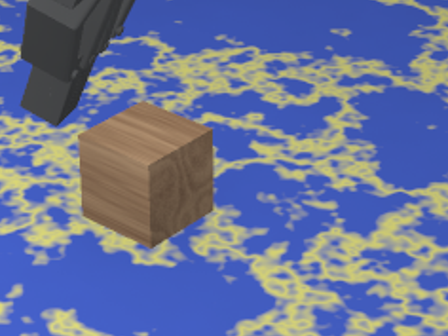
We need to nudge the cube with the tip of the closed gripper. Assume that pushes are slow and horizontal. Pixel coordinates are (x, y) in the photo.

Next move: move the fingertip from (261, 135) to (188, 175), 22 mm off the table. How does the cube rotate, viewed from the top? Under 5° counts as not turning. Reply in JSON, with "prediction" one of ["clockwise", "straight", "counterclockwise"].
{"prediction": "clockwise"}

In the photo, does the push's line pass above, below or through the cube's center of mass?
Below it

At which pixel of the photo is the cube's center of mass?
(146, 173)

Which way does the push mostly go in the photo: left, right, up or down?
left
